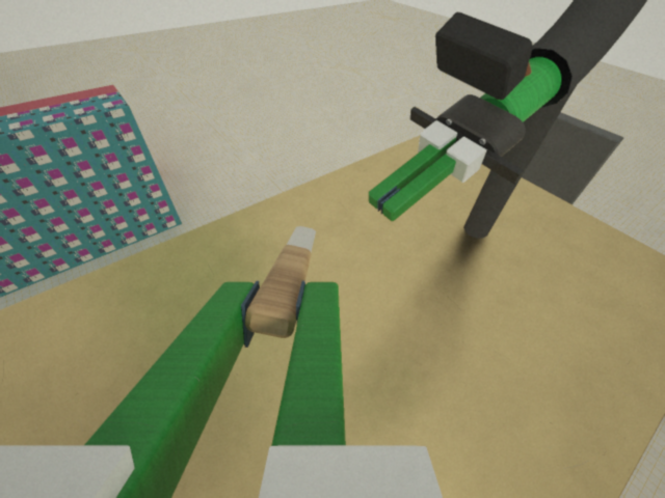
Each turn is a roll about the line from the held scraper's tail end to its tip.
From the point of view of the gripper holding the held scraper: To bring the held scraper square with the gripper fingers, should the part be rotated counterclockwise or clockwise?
Counterclockwise
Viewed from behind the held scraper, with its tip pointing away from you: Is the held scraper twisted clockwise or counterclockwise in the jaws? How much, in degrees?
13.3° clockwise
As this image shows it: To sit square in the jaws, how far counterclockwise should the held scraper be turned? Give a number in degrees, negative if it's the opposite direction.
13.3
